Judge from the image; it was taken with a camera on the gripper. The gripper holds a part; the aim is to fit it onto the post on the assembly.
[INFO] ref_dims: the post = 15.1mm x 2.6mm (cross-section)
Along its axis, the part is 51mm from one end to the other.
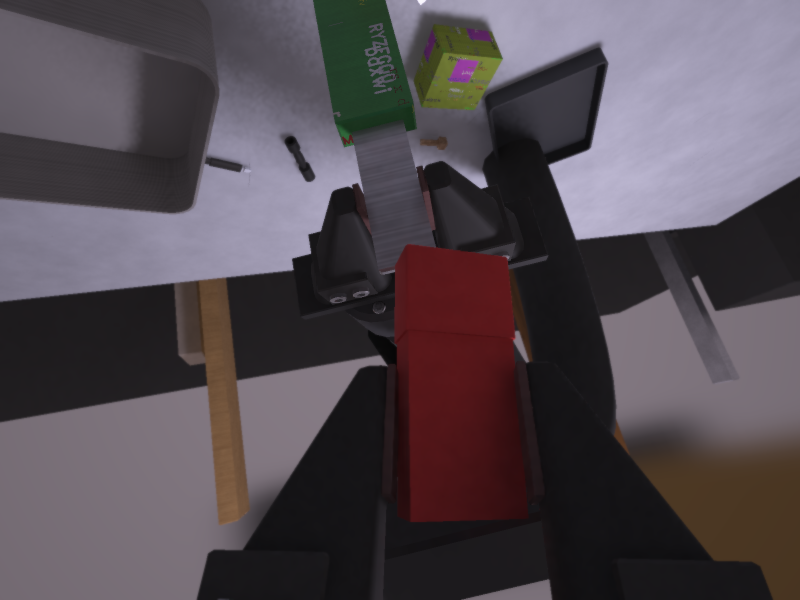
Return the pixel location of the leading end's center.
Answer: (450, 261)

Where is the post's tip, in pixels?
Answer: (409, 267)

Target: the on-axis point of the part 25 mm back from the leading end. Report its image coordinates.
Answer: (455, 372)

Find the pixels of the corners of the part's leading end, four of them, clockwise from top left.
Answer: (406, 242), (508, 256), (487, 276), (394, 265)

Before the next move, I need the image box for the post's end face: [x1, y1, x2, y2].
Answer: [382, 259, 436, 274]

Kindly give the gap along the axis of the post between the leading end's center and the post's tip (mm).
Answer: 5.3

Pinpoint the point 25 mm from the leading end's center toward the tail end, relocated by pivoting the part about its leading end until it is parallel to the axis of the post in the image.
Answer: (479, 370)

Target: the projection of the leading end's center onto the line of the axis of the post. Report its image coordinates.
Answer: (413, 286)

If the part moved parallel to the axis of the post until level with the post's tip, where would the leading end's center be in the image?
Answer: (444, 240)

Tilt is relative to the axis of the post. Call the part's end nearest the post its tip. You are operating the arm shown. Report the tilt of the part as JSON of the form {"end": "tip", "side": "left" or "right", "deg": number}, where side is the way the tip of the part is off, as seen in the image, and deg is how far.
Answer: {"end": "tip", "side": "right", "deg": 11.1}

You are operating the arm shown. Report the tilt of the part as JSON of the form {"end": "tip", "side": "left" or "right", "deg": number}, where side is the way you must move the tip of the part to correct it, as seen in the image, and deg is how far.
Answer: {"end": "tip", "side": "left", "deg": 11.1}

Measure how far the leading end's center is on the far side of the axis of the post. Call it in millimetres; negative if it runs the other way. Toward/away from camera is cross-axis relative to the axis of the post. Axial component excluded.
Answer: -9.1

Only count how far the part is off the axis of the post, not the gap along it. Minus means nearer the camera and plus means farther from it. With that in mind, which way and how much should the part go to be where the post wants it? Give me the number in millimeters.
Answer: +9.1 mm

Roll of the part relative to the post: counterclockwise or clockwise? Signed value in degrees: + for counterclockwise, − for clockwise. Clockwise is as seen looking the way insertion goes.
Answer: -21.8

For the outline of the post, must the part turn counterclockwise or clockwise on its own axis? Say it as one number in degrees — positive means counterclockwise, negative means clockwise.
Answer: 21.8

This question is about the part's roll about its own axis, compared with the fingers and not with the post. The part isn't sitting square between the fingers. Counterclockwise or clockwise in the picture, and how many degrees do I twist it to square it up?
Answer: Counterclockwise, 20.8°

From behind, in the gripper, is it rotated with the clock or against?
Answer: with

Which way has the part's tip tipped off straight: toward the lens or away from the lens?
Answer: Away from the lens, by 2.2°.

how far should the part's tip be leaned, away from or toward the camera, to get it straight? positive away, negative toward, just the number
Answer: -2.2°
